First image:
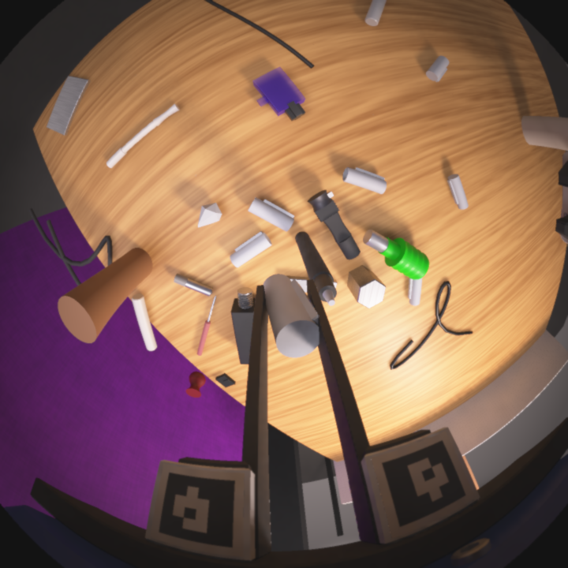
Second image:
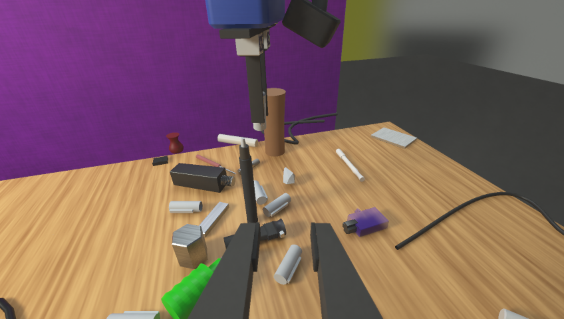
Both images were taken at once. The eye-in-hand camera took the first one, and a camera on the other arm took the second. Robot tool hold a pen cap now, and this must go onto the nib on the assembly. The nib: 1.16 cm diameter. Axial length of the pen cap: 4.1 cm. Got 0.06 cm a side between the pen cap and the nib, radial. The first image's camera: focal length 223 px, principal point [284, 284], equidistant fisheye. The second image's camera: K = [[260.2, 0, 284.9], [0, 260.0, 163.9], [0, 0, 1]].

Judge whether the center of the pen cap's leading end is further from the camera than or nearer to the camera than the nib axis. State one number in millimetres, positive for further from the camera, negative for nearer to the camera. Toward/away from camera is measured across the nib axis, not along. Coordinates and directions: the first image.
-17.3
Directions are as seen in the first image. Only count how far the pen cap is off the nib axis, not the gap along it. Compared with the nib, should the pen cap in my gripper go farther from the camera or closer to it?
It should go farther from the camera.
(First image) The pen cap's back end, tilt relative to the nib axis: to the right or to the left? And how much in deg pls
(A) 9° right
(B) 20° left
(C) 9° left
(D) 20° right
A
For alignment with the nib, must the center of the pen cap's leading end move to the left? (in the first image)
no
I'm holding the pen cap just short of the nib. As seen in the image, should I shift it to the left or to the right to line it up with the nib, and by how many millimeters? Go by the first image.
To the right, 24.0 mm
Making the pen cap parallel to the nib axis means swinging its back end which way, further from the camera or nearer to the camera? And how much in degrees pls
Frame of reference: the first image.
3° further
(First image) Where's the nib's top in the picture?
[331, 302]
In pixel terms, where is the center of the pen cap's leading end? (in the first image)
[277, 288]
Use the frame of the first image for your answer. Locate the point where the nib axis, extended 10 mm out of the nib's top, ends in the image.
[336, 314]
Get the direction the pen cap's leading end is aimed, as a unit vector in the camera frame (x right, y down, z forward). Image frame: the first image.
[-0.19, -0.38, 0.91]
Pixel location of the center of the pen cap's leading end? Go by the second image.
[259, 127]
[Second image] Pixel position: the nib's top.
[242, 138]
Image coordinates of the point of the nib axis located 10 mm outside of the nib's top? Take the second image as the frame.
[241, 129]
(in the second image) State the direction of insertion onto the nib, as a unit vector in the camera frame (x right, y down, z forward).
[0.02, 0.85, 0.53]
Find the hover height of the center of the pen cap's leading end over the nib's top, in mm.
1.3
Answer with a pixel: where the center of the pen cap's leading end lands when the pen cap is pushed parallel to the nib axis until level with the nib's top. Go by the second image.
[259, 128]
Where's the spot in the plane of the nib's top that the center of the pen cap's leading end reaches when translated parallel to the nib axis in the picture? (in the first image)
[277, 286]
